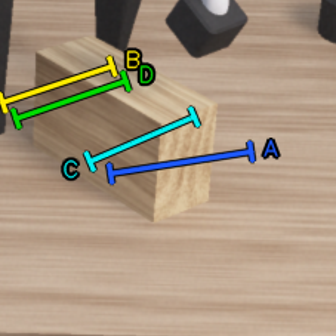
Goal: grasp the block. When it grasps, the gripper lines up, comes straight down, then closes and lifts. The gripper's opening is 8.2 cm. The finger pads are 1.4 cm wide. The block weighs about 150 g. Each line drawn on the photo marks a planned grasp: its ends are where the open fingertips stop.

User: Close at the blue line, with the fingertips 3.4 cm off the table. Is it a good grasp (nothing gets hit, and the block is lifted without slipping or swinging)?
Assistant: No
